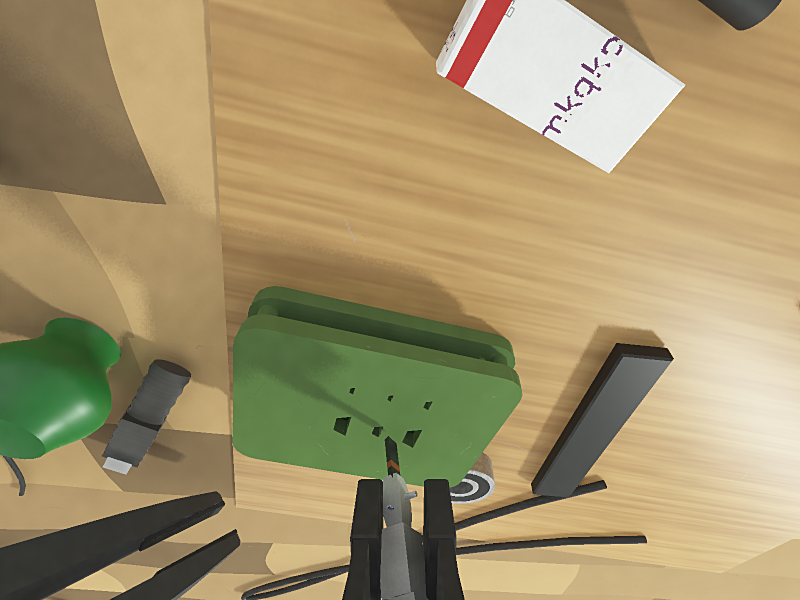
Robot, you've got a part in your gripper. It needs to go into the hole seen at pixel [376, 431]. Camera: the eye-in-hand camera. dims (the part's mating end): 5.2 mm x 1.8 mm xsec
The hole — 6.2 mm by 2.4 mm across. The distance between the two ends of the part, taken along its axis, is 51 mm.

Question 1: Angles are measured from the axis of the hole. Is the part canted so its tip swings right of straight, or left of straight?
Left
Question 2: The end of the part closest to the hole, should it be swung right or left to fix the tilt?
It should be swung right.
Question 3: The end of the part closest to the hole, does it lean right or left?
It leans left.
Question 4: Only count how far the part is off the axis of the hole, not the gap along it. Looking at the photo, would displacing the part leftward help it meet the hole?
Yes
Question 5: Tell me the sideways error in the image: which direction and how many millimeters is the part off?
Right, 4.2 mm
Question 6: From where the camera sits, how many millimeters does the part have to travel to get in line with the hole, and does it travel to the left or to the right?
4.2 mm, to the left
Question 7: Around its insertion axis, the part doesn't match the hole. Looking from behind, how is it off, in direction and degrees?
Counter-clockwise by 42°
